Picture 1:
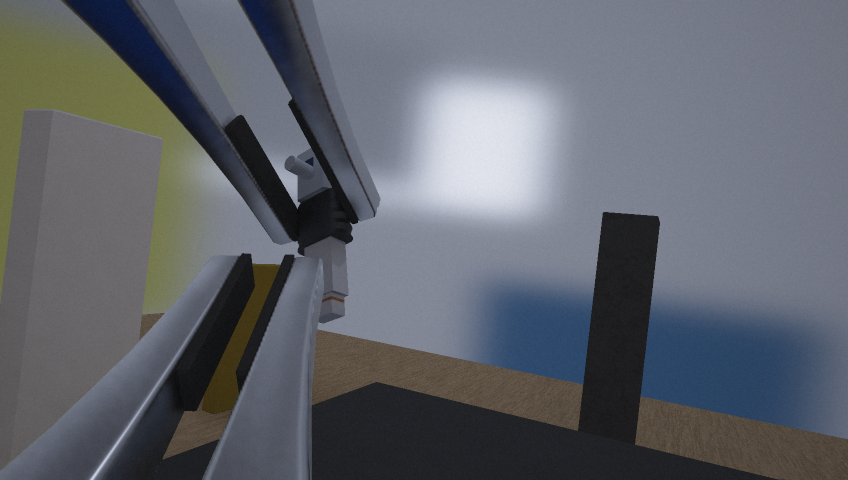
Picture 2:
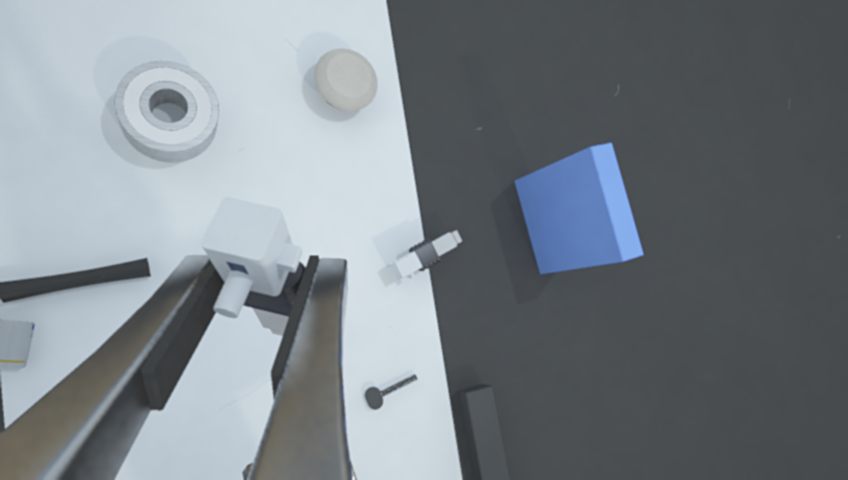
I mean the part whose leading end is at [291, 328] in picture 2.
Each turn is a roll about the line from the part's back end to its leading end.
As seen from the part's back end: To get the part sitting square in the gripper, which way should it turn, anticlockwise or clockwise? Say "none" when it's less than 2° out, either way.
anticlockwise
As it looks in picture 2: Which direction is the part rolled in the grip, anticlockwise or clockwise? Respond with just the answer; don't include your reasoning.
clockwise
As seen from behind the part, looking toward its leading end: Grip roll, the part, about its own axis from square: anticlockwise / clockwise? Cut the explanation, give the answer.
clockwise
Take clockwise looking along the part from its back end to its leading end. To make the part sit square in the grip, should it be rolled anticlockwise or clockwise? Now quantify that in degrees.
anticlockwise, 13°
